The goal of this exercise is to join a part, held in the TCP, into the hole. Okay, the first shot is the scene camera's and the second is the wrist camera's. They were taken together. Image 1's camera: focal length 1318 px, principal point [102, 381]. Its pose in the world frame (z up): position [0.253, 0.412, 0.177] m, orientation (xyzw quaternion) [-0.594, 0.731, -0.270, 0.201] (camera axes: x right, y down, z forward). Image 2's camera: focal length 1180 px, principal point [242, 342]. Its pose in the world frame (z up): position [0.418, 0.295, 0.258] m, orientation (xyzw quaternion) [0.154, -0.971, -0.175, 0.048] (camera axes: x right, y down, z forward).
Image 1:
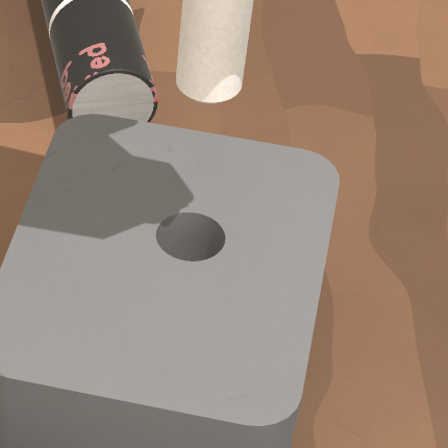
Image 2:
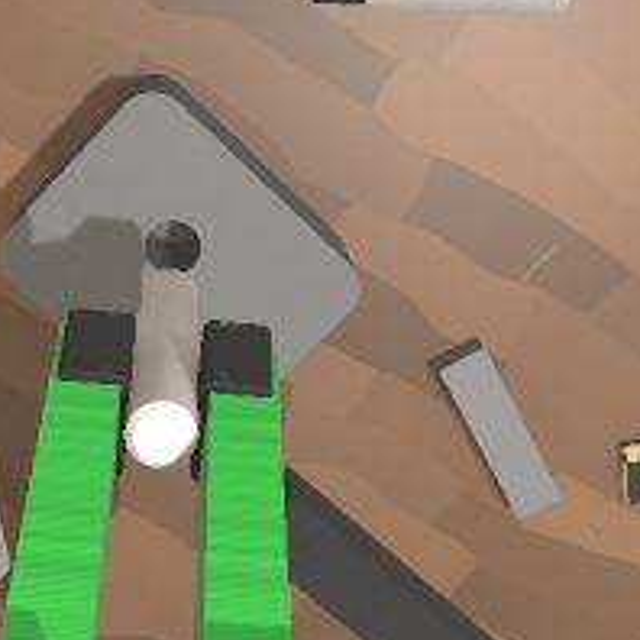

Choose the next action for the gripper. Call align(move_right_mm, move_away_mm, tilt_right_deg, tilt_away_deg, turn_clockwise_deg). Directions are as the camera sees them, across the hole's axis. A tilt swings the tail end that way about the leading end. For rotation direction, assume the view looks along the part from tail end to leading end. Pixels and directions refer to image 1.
align(-0.2, -0.2, 0, 0, 0)
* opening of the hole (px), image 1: [190, 236]
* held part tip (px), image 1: [208, 87]
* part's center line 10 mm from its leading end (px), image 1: [214, 30]
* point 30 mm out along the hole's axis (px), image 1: [206, 89]
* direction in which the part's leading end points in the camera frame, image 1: [-0.03, 0.64, 0.77]
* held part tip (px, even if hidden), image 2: [170, 293]
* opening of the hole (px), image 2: [172, 247]
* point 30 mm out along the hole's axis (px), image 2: [170, 294]
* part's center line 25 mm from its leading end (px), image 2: [167, 341]
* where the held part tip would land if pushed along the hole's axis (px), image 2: [172, 246]
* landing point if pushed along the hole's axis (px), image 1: [192, 235]
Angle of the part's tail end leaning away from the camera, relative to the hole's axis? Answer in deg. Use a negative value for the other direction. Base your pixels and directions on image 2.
0
